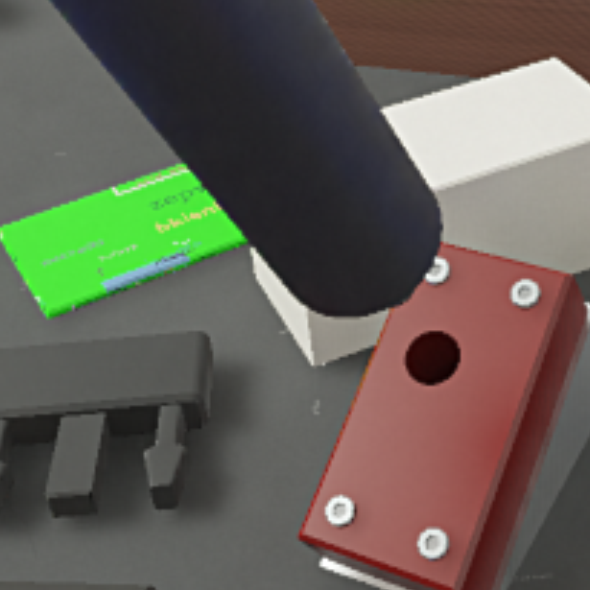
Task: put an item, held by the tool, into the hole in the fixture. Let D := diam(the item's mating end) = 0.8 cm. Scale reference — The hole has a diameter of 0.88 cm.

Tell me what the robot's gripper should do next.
Shift the item 2.4 mm to the left and 1.0 mm toward the top of the picture. Then slide it straight in.

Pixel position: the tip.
(390, 282)

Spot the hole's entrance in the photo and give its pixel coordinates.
(432, 357)

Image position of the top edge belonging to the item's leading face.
(390, 256)

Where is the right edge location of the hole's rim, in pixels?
(460, 354)

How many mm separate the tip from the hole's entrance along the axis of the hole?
29.8 mm

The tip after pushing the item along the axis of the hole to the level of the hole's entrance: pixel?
(448, 362)

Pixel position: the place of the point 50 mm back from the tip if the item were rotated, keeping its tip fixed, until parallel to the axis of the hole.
(245, 81)
